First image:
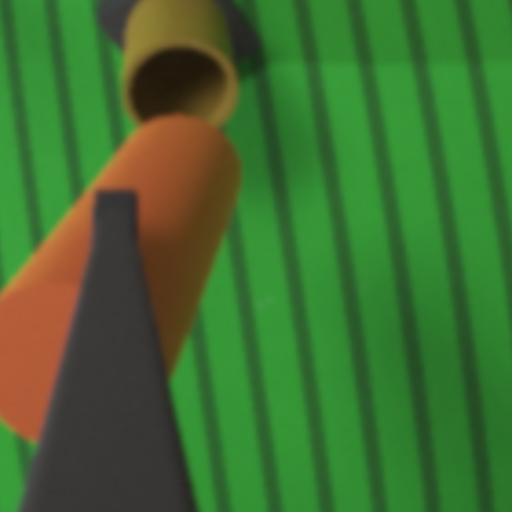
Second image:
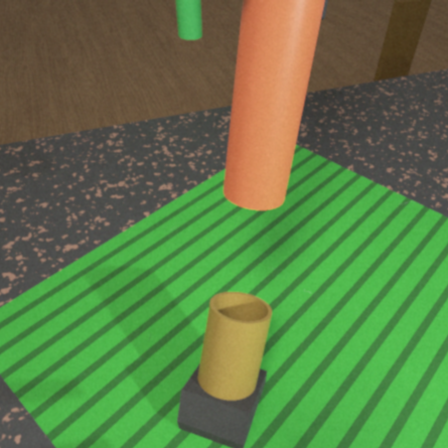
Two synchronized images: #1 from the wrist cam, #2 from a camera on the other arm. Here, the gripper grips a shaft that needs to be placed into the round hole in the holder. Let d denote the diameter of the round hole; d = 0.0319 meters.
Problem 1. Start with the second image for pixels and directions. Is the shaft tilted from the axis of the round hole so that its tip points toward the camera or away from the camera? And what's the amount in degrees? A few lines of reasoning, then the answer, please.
If it were straight, the shaft would be seen about 78° from end-on
It's seen about 63° from end-on
Its back end leans 78 - 63 = 15° toward the camera, so its tip points away from the camera
Answer: away, 15 degrees
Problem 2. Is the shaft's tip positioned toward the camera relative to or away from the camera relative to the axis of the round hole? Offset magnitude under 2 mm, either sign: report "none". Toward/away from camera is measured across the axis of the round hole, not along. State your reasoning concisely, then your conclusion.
The second image: tip at x=253, y=194, round hole at x=241, y=306
The first image: tip at x=179, y=174, round hole at x=179, y=91
Let g be the gap along the axis, d the offset away from the second image's camera, and s the offset to the right in the second image
s ≈ -4.6 mm
In the second image it looks 56.6 mm out along the axis: 0.88 g + 0.47 d + 0.01 s = 56.6
In the first image it looks -0.6 mm across the axis (right is positive): 0.71 d - 0.71 s = -0.6
Solving: g = 67.3 mm, d = -5.4 mm
Answer: toward
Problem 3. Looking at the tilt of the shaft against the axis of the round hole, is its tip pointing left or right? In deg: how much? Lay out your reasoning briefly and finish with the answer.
Tip at x=253, y=194
50 mm back along its center line: x=269, y=92
If it were straight, that would be at x=273, y=90
The difference has a component of 2.9 px left
At about 2.21 px/mm, that's 2.9 / 2.21 = 1.3 mm
Its back end leans asin(1.3 / 50) = 1° that way, so its tip points right
Answer: right, 1 degree
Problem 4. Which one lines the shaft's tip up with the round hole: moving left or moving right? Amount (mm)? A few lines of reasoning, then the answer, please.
Tip at x=253, y=194, round hole at x=241, y=306
Gap along the axis ≈ 67.2 mm
Pushed straight in, it lands at x=232, y=309
Its miss has a component of 8.1 px left
Scale that way ≈ 1.76 px/mm
Offset = 8.1 / 1.76 = 4.6 mm
Answer: right, 4.6 mm
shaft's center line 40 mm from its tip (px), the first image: x=150, y=228
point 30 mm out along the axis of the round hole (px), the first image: x=181, y=134
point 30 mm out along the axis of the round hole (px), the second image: x=250, y=258
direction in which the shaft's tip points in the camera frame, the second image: [-0.13, 0.81, 0.57]
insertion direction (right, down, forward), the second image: [-0.18, 0.92, 0.34]
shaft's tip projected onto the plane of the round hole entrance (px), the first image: x=176, y=71
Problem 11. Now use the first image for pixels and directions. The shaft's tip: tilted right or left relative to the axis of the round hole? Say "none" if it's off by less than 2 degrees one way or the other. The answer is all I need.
right
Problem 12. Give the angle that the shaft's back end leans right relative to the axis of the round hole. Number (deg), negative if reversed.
-10
